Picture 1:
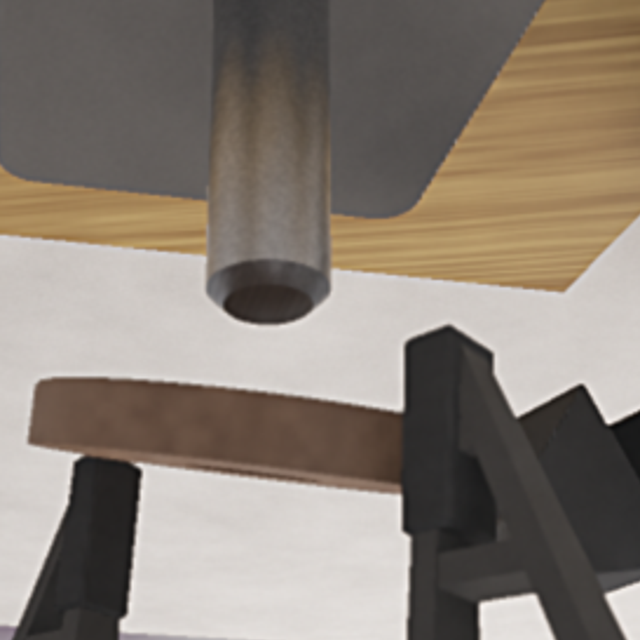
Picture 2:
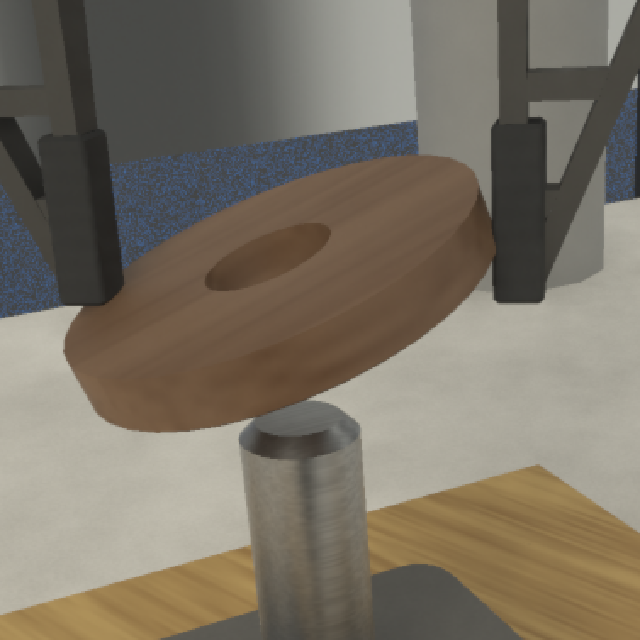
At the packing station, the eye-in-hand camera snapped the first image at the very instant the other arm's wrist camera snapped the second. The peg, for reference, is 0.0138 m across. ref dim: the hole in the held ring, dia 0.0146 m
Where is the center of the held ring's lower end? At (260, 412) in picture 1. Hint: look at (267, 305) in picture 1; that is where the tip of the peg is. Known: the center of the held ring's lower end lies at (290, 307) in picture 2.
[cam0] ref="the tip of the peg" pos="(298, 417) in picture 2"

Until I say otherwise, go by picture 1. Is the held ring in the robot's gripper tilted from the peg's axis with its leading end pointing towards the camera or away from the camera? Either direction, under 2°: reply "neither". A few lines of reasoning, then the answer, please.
If it were straight, the held ring would be seen about 68° from end-on
It's seen about 85° from end-on
Its rear end leans 85 - 68 = 17° away from the camera, so its leading end points towards the camera
Final answer: towards

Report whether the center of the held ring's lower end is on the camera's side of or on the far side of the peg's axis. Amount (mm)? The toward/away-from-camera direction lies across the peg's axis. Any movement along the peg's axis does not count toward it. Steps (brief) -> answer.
Picture 1: leading end at (260, 412), peg at (267, 305)
Picture 2: leading end at (290, 307), peg at (298, 417)
Let g be the gap along the axis, d the offset away from picture 1's camera, and s the offset to the right in picture 1
s ≈ -0.6 mm
In picture 1 it looks 11.0 mm out along the axis: 0.89 g + 0.45 d = 11.0
In picture 2 it looks 0.3 mm across the axis (right is positive): -0.85 d + 0.53 s = 0.3
Solving: g = 12.7 mm, d = -0.7 mm
Final answer: 0.7 mm to the camera's side

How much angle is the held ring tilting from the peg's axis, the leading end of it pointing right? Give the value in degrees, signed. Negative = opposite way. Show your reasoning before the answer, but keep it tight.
Leading end at (260, 412)
10 mm back along its center line: (248, 507)
If it were straight, that would be at (259, 503)
The difference has a component of 10.8 px left
At about 9.67 px/mm, that's 10.8 / 9.67 = 1.1 mm
Its rear end leans asin(1.1 / 10) = 6° that way, so its leading end points right
Final answer: +6
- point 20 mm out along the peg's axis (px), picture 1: (265, 480)
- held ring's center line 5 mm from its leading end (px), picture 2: (272, 267)
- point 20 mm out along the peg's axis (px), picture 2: (282, 245)
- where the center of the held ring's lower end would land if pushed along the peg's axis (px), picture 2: (300, 414)
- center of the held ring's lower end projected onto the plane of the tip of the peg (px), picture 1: (262, 302)
